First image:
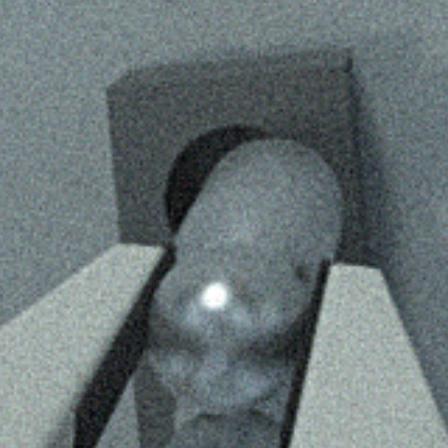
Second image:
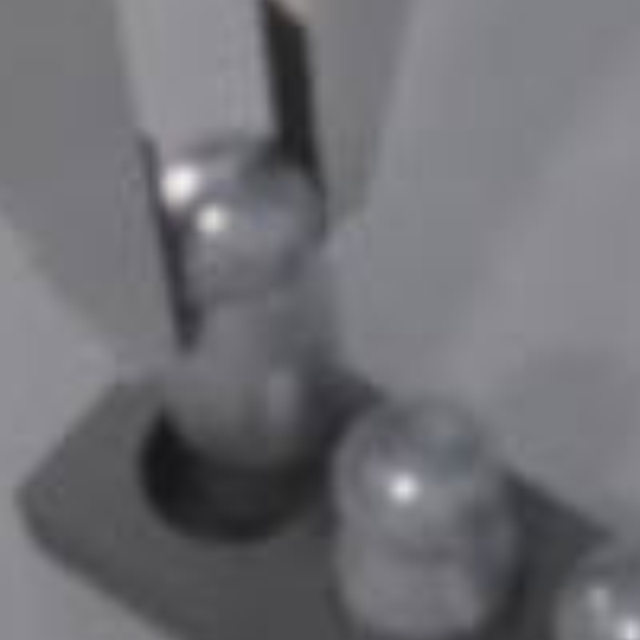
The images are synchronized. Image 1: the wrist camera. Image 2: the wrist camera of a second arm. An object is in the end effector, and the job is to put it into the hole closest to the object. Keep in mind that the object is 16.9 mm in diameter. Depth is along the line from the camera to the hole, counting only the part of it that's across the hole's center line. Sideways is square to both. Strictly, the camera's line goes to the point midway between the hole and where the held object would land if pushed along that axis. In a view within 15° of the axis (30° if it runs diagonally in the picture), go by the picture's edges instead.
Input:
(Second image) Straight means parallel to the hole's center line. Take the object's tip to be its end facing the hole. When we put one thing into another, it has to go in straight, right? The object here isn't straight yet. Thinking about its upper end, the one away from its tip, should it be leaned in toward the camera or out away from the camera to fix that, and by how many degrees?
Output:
Out away from the camera, 2 degrees.

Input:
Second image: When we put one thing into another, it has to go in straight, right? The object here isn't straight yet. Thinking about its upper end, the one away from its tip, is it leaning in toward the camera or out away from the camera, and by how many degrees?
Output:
In toward the camera, 2 degrees.

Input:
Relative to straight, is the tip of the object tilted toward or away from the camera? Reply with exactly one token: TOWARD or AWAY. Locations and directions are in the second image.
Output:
AWAY

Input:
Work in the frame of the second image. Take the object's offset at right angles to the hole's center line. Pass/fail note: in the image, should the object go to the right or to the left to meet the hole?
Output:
To the left

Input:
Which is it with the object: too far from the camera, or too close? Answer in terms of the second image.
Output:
Too far from the camera, 3.6 mm.

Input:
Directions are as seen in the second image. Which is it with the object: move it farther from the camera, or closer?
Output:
Move it closer to the camera, 3.6 mm.

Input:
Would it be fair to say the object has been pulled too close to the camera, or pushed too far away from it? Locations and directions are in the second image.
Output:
pushed
